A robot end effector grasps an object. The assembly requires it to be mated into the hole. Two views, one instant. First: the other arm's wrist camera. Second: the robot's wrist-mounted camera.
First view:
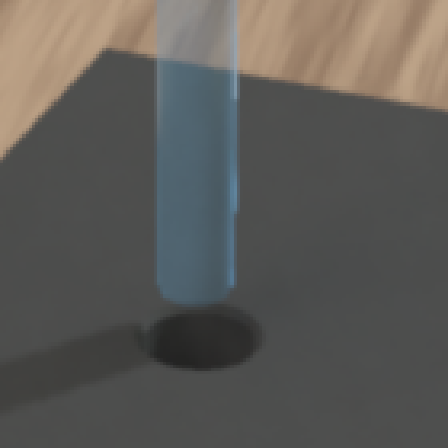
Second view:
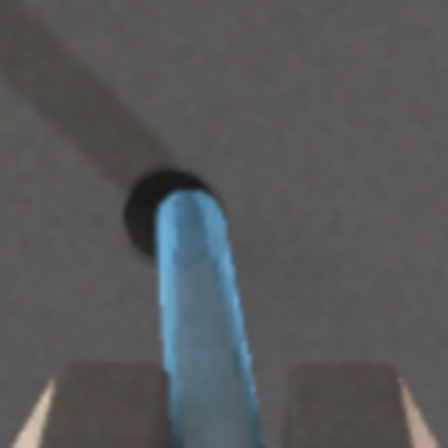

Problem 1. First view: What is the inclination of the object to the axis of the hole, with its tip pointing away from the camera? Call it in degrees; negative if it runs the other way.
0
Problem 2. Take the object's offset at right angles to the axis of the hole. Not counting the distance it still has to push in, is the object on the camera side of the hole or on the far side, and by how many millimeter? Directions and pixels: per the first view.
On the far side, 2.2 mm.
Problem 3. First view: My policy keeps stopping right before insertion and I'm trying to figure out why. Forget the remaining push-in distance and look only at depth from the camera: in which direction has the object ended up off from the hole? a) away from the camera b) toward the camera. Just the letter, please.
a
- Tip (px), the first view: (194, 287)
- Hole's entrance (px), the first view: (199, 335)
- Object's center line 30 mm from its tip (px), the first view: (196, 40)
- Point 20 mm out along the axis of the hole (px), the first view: (201, 174)
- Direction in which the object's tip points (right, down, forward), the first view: [0.03, 0.88, 0.47]
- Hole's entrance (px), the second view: (171, 218)
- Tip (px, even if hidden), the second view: (189, 220)
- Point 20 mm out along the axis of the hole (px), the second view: (176, 265)
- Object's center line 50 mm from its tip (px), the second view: (206, 358)
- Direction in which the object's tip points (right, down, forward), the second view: [-0.06, -0.41, 0.91]
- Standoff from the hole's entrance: 4.7 mm
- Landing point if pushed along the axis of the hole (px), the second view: (187, 210)
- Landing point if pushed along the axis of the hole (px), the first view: (194, 324)
